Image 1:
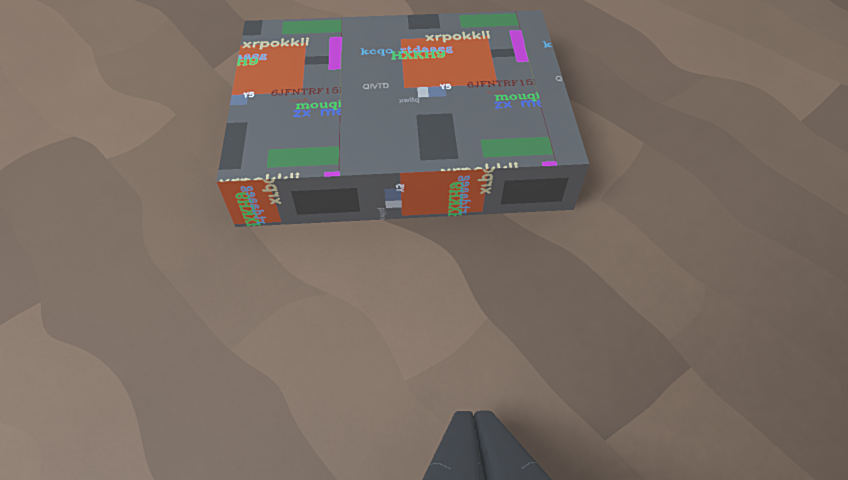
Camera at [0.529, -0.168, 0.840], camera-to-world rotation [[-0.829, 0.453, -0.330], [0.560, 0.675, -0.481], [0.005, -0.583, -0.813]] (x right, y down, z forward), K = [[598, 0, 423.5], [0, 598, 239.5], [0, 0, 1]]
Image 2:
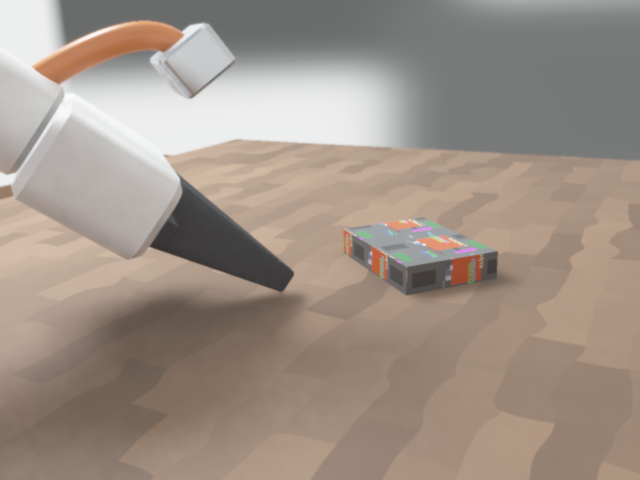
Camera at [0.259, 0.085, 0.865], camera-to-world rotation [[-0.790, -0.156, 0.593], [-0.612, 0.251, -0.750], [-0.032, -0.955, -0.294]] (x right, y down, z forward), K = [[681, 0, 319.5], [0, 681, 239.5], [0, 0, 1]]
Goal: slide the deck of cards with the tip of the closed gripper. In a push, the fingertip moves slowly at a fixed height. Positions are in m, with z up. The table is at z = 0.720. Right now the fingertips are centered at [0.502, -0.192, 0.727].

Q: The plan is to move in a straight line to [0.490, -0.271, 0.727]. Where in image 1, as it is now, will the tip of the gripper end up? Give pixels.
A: [326, 156]

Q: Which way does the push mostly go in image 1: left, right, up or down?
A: up

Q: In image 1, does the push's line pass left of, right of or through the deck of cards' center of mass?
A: Left of it

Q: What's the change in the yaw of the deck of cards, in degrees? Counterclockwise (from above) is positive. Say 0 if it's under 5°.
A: -19
